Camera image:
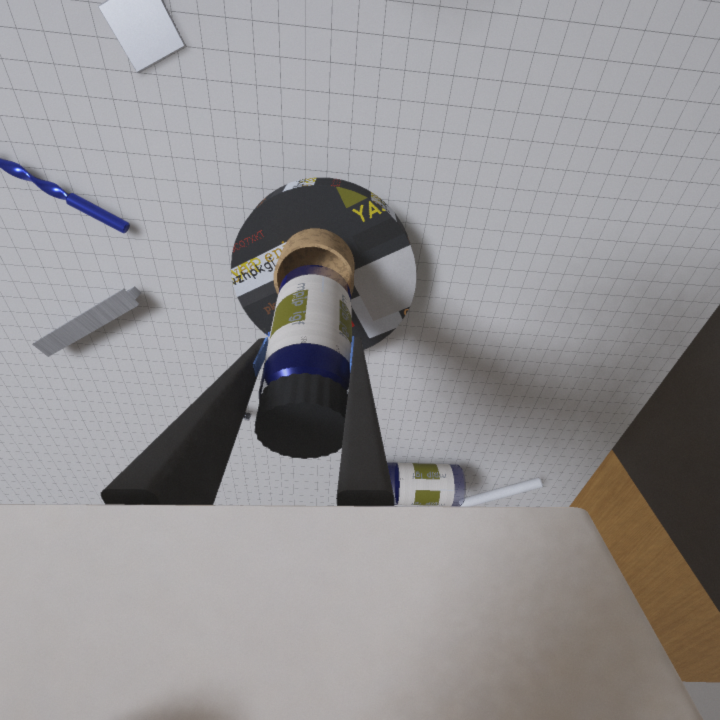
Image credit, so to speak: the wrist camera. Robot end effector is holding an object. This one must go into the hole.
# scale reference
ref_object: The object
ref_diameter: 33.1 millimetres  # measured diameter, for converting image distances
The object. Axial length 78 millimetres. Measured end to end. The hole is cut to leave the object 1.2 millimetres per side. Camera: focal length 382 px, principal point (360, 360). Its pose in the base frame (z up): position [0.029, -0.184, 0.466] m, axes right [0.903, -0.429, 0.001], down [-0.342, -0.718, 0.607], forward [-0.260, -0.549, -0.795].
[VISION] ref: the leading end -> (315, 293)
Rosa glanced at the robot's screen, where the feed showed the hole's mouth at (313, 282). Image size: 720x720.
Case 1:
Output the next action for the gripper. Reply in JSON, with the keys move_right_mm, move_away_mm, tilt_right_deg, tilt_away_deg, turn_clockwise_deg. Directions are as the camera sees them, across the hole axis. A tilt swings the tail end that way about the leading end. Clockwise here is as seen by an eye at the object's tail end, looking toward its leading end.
{"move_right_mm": -1.8, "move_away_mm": -1.8, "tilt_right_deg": -4, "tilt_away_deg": -7, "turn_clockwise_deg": 0}
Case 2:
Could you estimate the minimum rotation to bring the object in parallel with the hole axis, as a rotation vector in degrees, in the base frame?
[-7, 1, 0]
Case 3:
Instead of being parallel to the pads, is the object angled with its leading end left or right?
left
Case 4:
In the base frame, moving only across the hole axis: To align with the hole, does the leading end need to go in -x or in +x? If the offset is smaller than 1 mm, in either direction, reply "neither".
neither
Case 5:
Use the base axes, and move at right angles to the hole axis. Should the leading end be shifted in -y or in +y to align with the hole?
+y
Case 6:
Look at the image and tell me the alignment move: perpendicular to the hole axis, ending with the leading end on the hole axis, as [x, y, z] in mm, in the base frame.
[-0.2, 2.5, 0.0]
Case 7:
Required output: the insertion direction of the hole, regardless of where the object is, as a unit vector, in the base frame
[0.00, 0.00, -1.00]
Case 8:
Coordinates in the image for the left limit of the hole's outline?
(277, 274)
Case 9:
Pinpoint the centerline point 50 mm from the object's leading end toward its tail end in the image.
(309, 370)
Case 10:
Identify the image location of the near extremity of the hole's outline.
(320, 247)
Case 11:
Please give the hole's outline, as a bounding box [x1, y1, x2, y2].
[277, 246, 350, 314]
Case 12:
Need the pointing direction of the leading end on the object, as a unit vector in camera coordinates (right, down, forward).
[-0.03, -0.70, 0.71]
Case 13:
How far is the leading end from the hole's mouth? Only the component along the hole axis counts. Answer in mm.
7.5 mm
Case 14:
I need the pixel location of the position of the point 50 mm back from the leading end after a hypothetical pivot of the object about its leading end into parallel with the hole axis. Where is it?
(303, 357)
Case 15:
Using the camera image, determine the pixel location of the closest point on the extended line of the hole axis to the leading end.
(312, 289)
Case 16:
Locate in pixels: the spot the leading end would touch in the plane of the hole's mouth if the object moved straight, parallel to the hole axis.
(316, 286)
